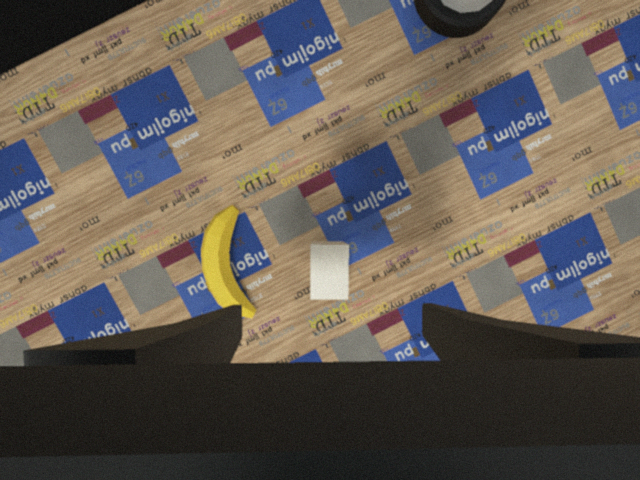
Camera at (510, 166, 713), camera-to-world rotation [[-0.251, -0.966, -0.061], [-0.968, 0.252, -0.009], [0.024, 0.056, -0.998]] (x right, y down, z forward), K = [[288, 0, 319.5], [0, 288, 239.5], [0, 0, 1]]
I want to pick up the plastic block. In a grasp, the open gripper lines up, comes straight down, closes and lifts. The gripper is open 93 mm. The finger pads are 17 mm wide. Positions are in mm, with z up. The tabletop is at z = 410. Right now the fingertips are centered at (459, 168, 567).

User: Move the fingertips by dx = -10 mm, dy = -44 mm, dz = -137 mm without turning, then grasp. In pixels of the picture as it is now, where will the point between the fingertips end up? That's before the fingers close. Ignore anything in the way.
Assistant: (368, 272)

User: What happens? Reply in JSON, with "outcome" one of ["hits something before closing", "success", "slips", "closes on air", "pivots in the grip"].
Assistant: {"outcome": "hits something before closing"}

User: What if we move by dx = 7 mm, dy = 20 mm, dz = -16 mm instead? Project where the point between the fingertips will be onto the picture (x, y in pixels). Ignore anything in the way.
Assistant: (294, 307)

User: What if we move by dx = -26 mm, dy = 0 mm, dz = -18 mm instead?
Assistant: (341, 351)

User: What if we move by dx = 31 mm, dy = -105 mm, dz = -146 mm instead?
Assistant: (415, 217)

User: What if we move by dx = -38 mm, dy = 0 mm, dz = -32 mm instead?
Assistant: (344, 358)

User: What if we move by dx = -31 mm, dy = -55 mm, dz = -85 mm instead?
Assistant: (399, 303)

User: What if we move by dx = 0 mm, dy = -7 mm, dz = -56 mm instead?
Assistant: (337, 290)

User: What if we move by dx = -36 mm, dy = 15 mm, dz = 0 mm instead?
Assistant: (321, 391)

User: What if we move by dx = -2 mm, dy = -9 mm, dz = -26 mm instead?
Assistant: (345, 304)
